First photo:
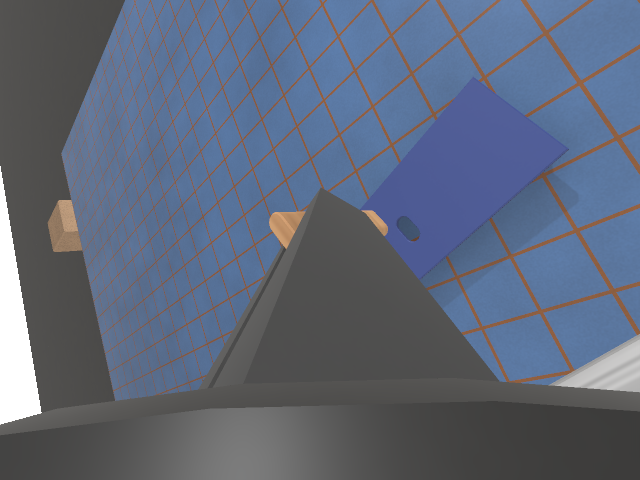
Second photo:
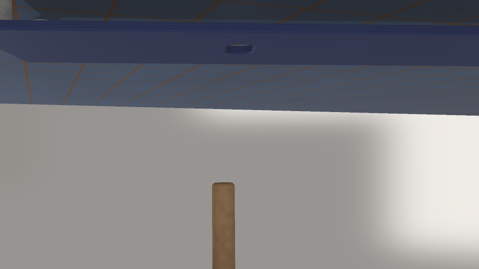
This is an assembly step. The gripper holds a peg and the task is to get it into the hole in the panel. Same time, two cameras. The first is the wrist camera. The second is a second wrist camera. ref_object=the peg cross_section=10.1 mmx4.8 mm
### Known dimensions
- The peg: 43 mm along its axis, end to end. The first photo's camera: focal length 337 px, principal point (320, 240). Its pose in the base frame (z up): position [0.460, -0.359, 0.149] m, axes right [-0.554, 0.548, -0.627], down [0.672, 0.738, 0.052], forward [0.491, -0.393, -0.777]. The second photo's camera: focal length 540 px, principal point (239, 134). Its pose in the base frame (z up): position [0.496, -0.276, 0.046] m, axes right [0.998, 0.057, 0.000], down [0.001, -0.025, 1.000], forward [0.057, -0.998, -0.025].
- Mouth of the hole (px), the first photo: (407, 229)
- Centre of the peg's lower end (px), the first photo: (376, 223)
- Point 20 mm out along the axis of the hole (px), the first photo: (383, 230)
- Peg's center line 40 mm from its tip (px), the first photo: (291, 230)
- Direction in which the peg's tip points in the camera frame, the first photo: [0.61, -0.08, 0.79]
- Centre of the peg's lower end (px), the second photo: (223, 183)
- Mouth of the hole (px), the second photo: (239, 49)
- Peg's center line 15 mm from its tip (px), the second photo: (223, 252)
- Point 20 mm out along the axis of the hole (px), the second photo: (239, 139)
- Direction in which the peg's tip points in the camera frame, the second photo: [-0.01, -1.00, 0.06]
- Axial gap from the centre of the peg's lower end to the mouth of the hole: 29 mm
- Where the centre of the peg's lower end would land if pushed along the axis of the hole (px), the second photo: (223, 49)
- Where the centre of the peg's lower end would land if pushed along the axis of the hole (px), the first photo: (413, 222)
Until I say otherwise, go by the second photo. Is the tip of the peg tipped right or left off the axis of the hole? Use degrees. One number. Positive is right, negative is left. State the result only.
-0.3
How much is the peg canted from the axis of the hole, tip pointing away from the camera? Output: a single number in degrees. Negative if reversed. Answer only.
1.9
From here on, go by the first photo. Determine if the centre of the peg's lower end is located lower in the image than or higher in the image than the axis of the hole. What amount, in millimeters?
Higher, 2 mm
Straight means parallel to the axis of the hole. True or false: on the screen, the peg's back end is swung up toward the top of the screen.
False
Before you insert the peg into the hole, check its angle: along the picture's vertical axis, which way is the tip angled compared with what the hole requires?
Up
